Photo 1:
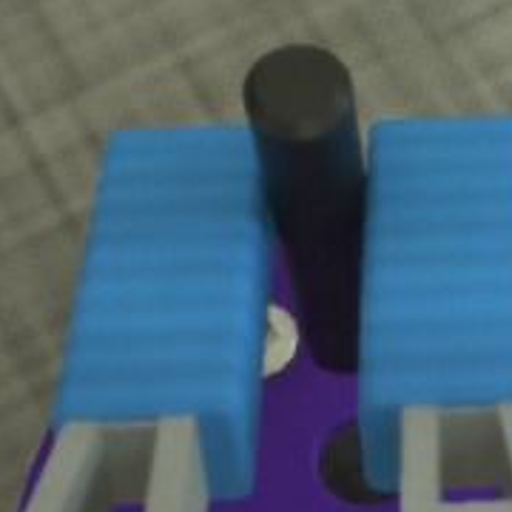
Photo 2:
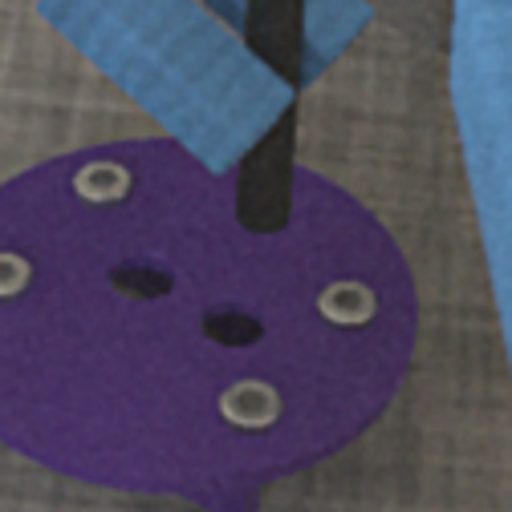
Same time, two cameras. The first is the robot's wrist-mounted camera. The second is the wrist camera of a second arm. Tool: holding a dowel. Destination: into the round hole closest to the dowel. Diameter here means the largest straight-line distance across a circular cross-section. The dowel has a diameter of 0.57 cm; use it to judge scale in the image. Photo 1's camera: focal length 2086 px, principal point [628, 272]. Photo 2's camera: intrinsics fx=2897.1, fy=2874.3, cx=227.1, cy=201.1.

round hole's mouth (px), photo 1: [364, 457]
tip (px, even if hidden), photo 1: [347, 338]
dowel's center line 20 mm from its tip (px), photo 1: [321, 208]
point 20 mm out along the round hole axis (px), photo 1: [341, 356]
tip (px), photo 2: [262, 220]
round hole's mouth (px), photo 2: [234, 320]
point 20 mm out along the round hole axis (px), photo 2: [242, 181]
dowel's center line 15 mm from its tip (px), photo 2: [269, 110]
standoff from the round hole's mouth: 16.2 mm
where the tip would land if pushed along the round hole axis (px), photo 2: [255, 331]
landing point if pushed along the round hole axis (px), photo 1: [366, 422]
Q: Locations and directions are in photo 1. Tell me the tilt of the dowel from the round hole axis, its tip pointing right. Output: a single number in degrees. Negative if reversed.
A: 0
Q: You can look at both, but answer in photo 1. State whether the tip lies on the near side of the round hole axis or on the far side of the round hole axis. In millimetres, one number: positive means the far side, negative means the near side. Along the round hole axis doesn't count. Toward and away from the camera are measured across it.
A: 2.7
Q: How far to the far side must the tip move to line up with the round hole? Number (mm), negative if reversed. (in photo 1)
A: -2.7
